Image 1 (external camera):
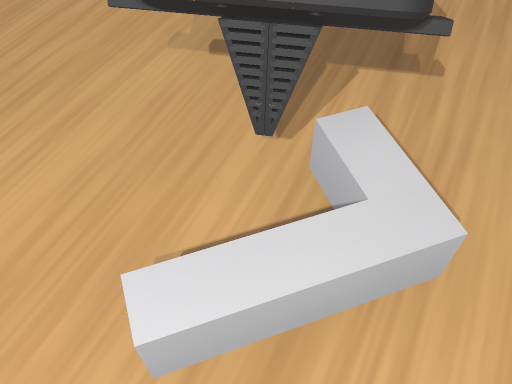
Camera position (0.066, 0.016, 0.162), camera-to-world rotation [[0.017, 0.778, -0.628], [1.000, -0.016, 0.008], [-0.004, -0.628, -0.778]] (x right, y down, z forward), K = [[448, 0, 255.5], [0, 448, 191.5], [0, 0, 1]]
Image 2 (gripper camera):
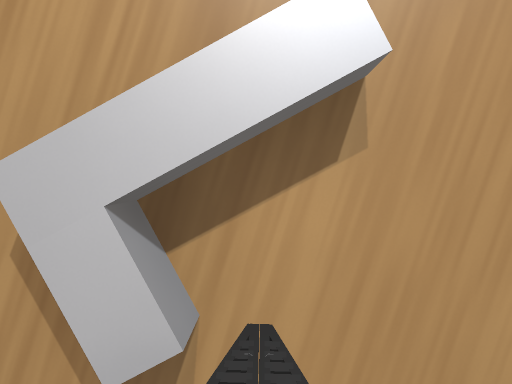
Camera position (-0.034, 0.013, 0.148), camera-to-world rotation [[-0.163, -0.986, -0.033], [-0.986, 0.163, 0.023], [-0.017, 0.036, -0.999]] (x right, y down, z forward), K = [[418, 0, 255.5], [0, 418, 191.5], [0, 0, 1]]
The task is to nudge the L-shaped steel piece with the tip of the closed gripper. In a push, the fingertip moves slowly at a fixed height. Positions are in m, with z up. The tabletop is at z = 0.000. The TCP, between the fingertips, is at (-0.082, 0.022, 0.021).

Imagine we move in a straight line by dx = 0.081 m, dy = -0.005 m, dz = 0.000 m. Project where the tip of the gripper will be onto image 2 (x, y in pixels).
(231, 72)

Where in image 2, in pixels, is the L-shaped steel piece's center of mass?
(173, 166)

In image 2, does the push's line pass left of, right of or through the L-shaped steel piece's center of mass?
Right of it

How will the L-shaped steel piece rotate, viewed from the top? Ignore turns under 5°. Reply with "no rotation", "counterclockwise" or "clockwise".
counterclockwise

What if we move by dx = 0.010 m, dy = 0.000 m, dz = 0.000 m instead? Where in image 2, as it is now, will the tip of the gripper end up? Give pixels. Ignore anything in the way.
(254, 303)

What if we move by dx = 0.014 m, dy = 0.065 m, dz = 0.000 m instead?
(46, 323)
